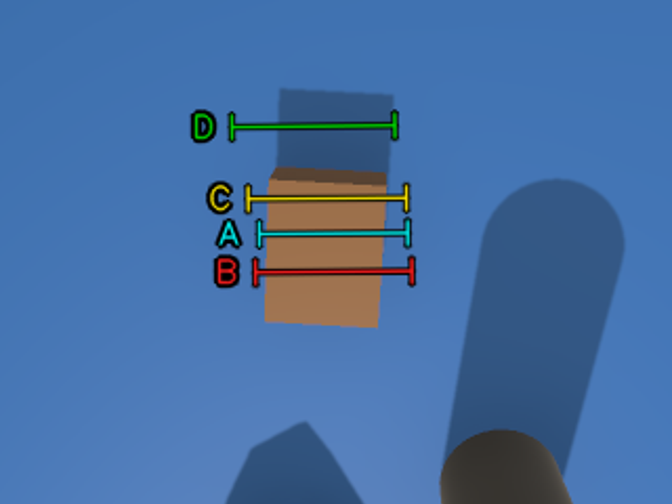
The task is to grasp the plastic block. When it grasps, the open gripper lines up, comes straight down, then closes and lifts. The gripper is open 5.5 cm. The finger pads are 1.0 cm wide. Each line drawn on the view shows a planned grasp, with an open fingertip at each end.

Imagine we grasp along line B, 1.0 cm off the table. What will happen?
It's held firmly, and lifts cleanly.
